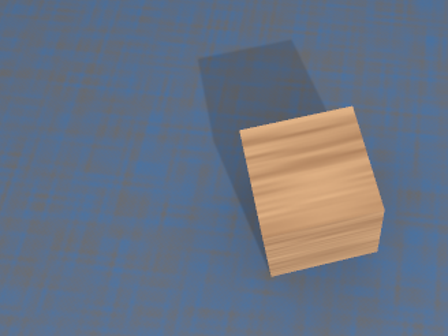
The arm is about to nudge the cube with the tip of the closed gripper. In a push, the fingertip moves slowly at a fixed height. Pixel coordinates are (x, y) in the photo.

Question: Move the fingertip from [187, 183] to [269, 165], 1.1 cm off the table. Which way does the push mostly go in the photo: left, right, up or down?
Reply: right

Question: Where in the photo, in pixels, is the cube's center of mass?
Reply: [311, 193]

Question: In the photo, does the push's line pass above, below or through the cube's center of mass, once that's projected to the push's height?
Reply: Above it

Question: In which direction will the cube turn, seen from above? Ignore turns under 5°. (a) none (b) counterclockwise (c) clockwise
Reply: c
